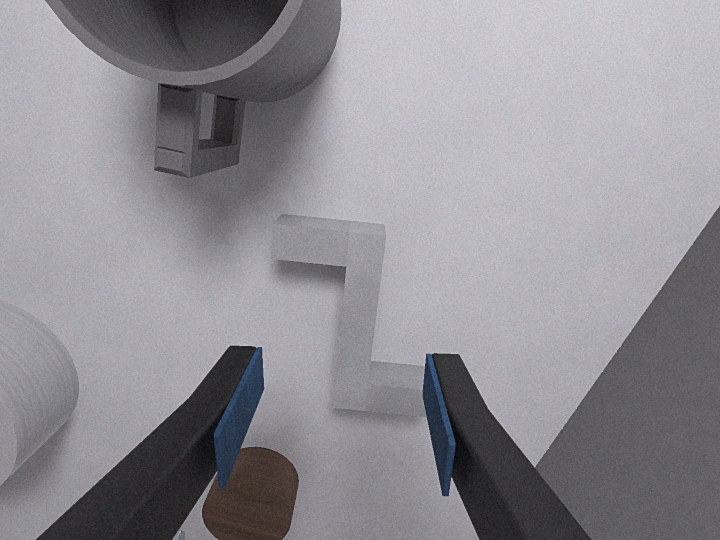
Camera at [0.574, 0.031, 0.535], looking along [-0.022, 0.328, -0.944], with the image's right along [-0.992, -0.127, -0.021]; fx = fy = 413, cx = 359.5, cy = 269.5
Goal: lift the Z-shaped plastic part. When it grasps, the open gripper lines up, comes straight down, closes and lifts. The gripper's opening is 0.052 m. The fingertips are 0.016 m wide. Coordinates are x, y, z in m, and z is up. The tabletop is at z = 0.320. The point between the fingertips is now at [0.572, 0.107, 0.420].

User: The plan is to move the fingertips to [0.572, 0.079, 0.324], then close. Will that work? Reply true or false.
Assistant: false

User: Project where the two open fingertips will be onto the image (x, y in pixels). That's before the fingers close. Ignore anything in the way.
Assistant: [310, 221] and [410, 225]

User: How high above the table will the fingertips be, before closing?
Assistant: 0.004 m
